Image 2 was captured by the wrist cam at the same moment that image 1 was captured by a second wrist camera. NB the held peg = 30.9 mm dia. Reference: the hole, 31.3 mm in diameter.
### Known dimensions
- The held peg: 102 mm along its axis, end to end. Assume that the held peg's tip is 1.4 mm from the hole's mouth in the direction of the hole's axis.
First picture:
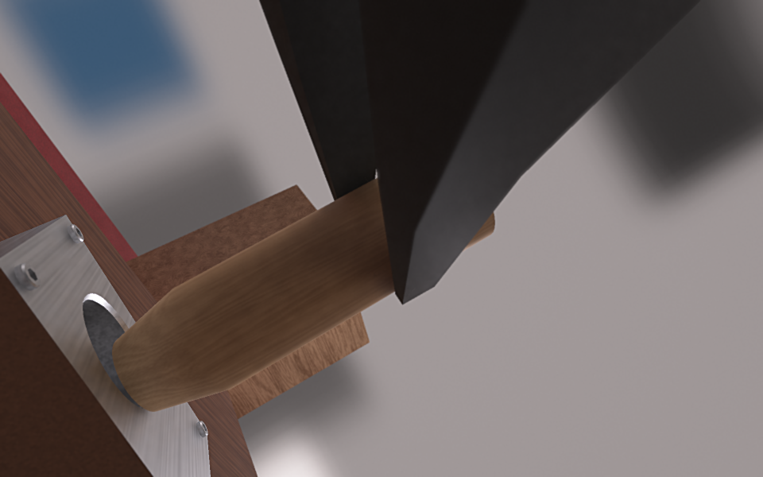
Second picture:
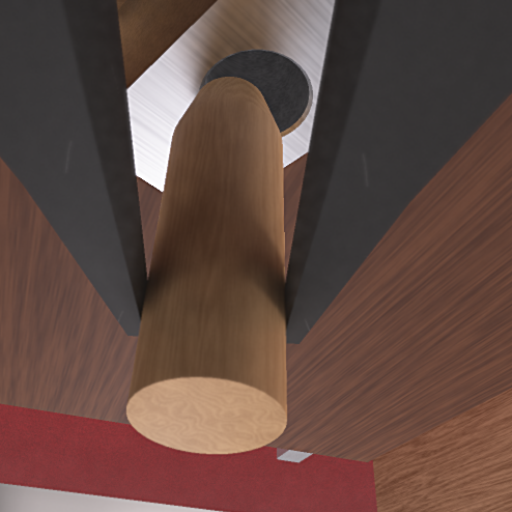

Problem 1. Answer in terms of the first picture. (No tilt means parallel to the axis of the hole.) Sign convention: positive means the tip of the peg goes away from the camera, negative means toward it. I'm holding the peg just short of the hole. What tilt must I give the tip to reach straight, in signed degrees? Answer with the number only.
-6
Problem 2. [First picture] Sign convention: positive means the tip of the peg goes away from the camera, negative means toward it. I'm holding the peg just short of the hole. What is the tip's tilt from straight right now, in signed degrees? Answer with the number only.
6
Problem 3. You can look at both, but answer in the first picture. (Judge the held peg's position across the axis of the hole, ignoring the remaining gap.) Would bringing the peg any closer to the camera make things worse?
Yes
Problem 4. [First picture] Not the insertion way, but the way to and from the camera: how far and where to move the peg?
1 mm farther from the camera
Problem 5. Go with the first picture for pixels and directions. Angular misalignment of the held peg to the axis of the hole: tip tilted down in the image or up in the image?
down
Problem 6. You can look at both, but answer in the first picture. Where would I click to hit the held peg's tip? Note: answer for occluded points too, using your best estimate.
(138, 374)
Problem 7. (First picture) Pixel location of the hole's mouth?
(120, 350)
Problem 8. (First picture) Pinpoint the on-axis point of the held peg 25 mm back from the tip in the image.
(226, 325)
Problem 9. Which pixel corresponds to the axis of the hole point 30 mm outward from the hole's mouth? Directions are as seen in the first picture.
(228, 295)
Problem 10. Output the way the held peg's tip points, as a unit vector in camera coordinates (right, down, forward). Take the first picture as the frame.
[-0.86, 0.49, -0.16]
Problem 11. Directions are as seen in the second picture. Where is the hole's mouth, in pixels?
(255, 99)
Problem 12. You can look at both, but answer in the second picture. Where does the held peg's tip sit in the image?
(229, 109)
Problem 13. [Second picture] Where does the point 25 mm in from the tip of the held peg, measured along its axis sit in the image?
(225, 163)
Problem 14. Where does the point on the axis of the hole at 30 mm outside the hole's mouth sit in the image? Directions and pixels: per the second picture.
(254, 175)
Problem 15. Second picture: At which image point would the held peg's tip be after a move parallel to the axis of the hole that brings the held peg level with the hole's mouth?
(229, 106)
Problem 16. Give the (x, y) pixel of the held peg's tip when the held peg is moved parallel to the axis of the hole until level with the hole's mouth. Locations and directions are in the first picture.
(133, 377)
